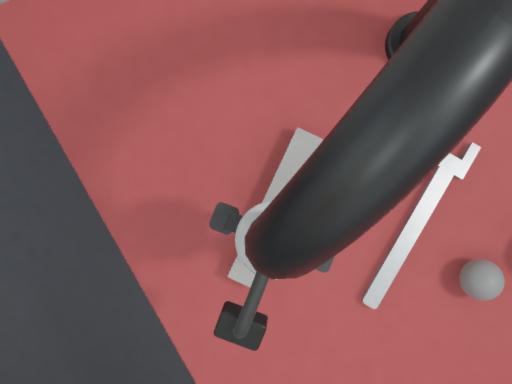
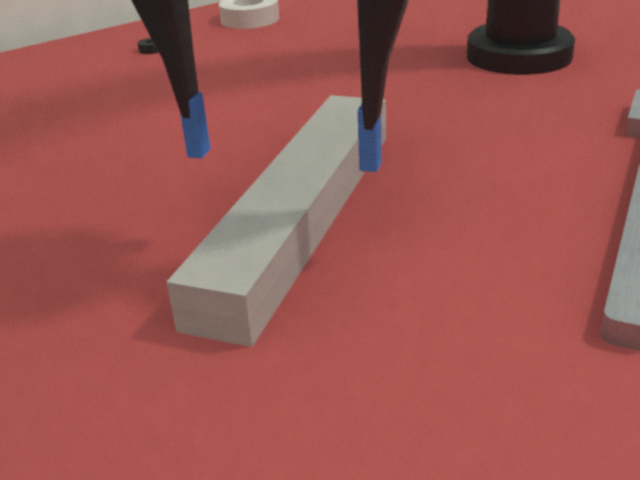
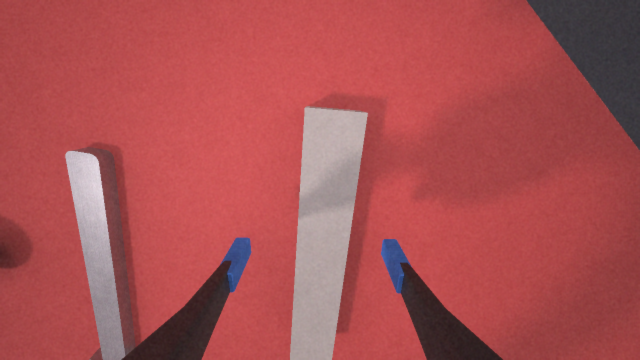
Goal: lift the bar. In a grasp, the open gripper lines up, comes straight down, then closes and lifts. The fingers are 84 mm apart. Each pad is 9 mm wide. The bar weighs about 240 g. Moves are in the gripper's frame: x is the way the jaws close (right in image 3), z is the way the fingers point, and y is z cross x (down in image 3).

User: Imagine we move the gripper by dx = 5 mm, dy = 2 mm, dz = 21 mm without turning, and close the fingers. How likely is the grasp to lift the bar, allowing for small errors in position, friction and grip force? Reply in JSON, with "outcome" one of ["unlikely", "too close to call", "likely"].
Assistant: {"outcome": "unlikely"}

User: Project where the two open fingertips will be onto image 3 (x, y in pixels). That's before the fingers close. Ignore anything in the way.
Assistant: (266, 231) and (380, 232)

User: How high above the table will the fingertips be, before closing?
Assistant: 33 mm
